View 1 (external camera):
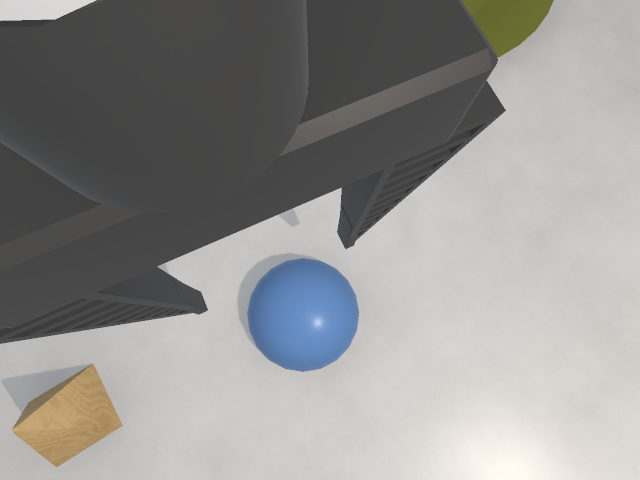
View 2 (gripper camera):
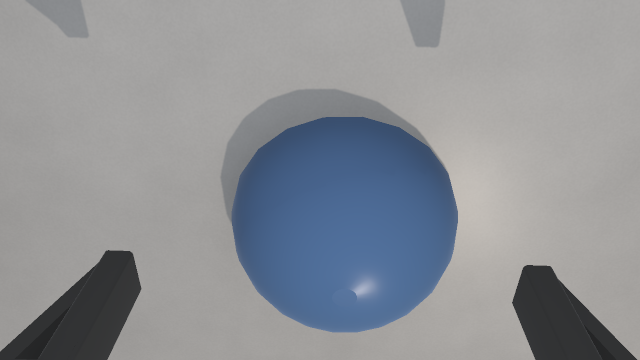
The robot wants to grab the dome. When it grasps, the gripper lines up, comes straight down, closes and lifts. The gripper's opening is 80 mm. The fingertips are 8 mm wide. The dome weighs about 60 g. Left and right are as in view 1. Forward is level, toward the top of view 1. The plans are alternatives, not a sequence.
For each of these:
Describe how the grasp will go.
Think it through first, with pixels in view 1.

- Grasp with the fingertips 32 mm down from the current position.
Open fingertips: (218, 306) and (338, 253)
Their height above the table: 21 mm
Way in: clear.
The fingers overlap it by 9 mm from their tips.
They meet a corner or a slope.
That's too steep for friction to hold.
Answer: It slips out as the fingers close.

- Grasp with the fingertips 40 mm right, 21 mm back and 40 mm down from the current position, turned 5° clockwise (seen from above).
Open fingertips: (282, 337) and (403, 294)
Their height above the table: 14 mm
Way in: a finger hits the dome at (276, 328).
Answer: A finger hits the dome on the way in.
